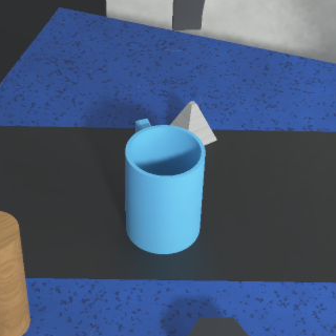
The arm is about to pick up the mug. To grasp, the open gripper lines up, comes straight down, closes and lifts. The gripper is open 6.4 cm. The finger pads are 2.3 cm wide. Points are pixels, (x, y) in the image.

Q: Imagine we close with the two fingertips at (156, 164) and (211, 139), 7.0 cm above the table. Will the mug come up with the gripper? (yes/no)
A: yes
